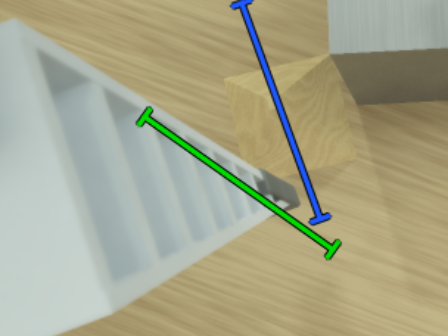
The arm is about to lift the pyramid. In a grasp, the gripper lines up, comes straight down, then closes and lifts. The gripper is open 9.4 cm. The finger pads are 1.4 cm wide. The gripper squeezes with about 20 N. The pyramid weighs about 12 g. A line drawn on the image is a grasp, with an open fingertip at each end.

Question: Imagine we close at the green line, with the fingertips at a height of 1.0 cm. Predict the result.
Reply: The fingers miss it, and close on air.
